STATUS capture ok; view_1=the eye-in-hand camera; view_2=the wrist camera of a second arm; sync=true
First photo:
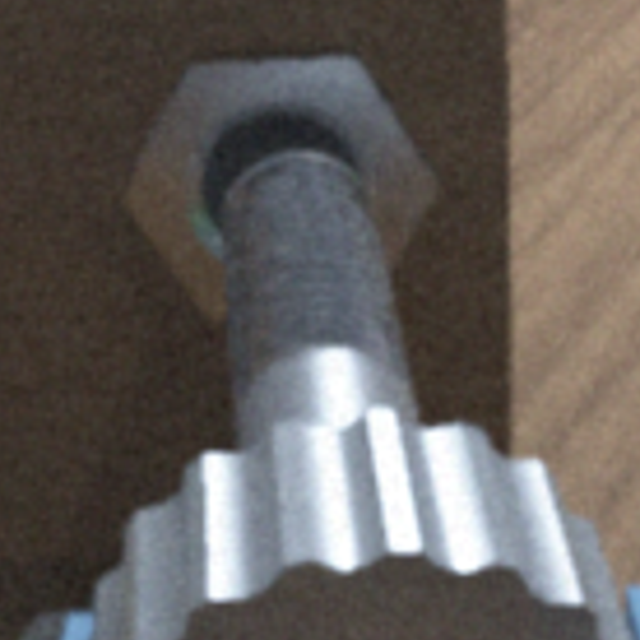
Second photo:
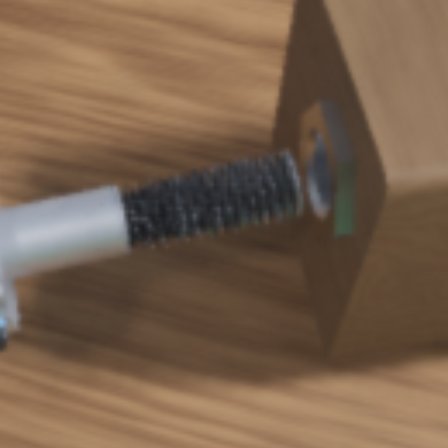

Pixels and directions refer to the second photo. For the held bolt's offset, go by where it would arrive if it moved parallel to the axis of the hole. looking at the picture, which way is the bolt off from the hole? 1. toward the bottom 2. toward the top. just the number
1

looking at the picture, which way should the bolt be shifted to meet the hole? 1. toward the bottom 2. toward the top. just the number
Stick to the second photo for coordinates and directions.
2

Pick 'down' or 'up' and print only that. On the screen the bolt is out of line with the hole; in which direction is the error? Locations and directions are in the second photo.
down

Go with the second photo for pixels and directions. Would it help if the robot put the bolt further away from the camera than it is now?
Yes

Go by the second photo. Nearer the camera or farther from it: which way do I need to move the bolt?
Farther from it.

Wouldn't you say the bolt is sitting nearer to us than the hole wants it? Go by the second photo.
Yes

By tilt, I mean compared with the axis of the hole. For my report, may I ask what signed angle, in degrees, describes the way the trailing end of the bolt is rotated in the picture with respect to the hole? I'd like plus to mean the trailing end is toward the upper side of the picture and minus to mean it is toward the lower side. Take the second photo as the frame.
-6°

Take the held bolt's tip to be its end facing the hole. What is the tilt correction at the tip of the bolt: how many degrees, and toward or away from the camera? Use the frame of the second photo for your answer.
2° away from the camera

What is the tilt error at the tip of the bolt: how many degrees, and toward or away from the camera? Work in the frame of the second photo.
2° toward the camera
